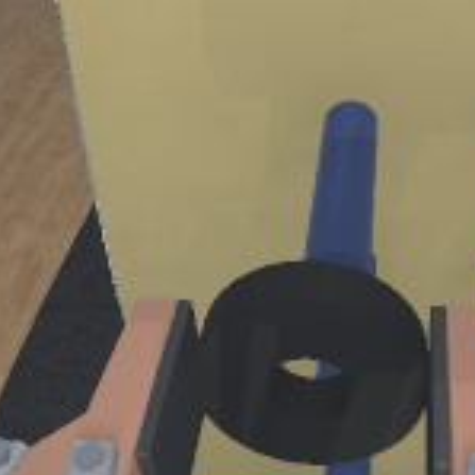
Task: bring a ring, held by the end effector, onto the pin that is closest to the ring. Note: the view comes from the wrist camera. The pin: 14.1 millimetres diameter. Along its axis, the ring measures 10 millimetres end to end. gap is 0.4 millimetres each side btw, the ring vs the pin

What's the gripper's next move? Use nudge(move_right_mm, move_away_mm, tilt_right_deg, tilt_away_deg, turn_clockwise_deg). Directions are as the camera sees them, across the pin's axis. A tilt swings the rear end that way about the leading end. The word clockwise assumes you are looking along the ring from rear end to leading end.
nudge(2.7, 3.5, 1, 1, 0)
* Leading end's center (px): (314, 348)
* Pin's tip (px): (335, 278)
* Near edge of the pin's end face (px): (338, 251)
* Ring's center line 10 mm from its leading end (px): (309, 389)
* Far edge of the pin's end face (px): (333, 304)
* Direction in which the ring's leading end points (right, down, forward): [0.00, -0.69, 0.72]
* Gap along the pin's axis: 24.3 mm
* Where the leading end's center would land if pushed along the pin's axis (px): (323, 263)
